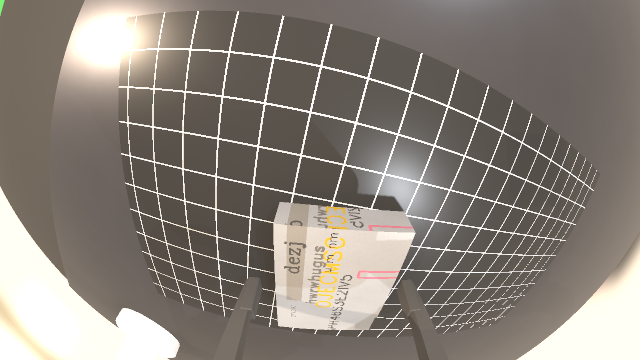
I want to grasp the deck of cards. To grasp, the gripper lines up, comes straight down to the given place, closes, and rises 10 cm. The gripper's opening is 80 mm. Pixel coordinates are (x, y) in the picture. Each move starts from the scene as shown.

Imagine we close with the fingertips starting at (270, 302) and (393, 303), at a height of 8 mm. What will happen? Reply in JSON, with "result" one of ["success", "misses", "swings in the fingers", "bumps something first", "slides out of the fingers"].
{"result": "success"}

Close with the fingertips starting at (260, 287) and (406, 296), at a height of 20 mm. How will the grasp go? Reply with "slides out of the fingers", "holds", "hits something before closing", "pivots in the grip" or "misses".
misses

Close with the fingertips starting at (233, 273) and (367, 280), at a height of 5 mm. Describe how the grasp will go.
A finger hits the deck of cards on the way in.

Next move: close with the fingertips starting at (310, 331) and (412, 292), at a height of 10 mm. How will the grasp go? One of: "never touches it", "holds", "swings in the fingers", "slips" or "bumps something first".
slips

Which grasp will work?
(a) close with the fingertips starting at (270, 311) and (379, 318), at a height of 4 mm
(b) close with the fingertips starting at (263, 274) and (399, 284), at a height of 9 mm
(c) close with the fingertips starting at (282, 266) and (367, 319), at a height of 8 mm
(b)

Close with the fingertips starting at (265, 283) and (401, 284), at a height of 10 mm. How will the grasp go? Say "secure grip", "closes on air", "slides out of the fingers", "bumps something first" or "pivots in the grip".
secure grip

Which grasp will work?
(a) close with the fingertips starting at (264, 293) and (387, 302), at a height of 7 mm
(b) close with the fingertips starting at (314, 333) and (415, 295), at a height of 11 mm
(a)

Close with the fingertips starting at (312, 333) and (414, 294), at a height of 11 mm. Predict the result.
It slips out as the fingers close.
